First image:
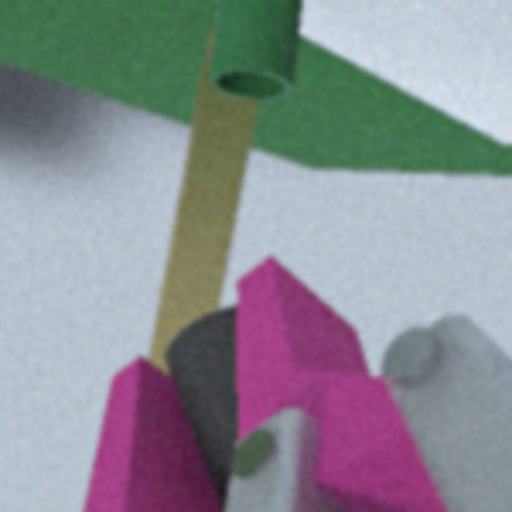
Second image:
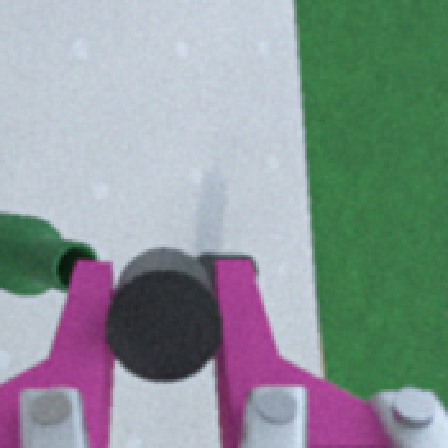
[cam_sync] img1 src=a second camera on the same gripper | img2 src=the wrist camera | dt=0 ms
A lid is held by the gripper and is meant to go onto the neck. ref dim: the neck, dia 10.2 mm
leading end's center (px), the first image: x=225, y=337
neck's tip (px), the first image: x=251, y=85
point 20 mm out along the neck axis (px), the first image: x=233, y=253
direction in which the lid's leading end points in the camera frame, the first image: [-0.35, -0.84, 0.41]
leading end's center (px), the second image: x=163, y=294
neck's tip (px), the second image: x=76, y=268
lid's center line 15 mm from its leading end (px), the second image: x=163, y=316
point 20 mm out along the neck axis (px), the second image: x=133, y=282
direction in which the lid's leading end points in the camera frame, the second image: [-0.01, -0.20, 0.98]
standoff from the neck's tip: 30 mm
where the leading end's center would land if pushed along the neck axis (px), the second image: x=74, y=271
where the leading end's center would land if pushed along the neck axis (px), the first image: x=252, y=83
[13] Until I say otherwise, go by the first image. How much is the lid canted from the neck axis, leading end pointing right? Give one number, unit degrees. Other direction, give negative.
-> -26
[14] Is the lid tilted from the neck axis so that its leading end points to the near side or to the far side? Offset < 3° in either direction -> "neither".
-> far side
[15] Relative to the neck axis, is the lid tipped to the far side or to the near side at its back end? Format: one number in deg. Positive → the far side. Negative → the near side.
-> -23
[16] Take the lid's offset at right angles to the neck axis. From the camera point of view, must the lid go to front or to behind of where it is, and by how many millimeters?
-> To behind, 1 mm
